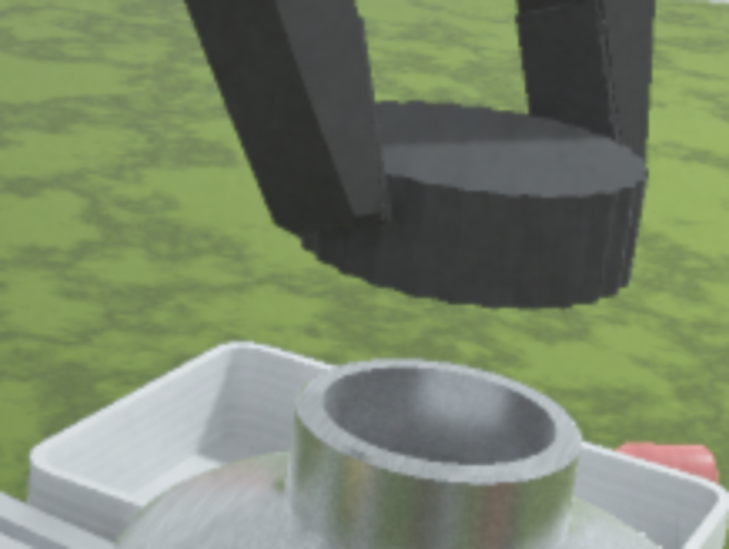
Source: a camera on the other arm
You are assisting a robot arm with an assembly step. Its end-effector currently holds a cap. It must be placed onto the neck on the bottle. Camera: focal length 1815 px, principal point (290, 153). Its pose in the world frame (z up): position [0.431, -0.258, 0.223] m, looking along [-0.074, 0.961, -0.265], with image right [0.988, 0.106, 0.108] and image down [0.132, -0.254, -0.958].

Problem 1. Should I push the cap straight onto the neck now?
Yes. It's lined up and straight, so guide it straight on.
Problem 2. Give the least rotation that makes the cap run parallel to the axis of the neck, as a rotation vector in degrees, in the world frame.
[0, 0, 0]
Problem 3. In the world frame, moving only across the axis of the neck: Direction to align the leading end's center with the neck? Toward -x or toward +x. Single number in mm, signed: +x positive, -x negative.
0
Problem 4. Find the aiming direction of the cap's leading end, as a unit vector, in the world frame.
[0.00, 0.00, -1.00]
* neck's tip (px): (439, 413)
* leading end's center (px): (462, 249)
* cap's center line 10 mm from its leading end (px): (472, 174)
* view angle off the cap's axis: 72.4°
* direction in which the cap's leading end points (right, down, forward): [-0.11, 0.96, 0.26]
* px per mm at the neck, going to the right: 7.6
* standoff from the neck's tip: 23 mm
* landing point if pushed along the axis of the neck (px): (439, 413)
